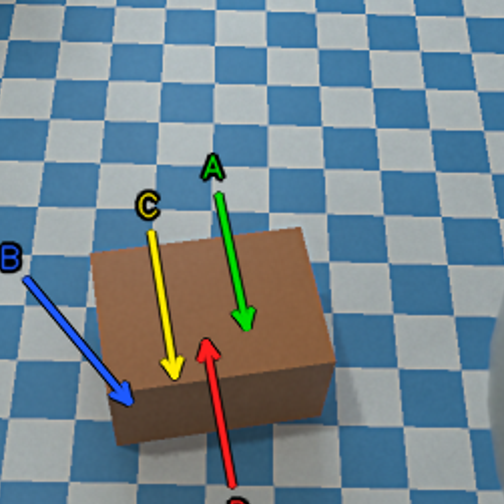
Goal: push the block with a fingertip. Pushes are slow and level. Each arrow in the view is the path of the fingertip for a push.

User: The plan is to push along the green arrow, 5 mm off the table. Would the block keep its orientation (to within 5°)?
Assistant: No
